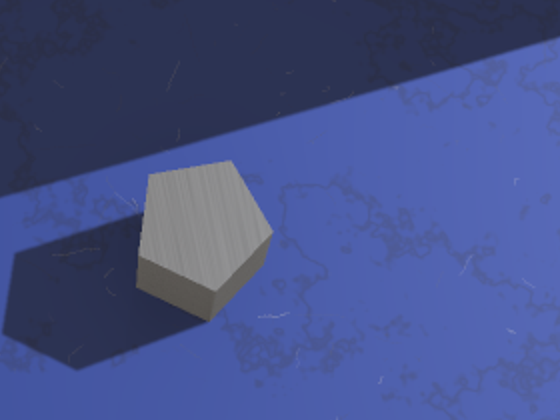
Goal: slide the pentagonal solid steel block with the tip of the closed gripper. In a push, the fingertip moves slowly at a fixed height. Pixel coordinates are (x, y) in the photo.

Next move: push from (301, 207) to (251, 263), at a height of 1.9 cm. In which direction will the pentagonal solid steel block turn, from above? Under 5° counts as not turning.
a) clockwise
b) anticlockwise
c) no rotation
a
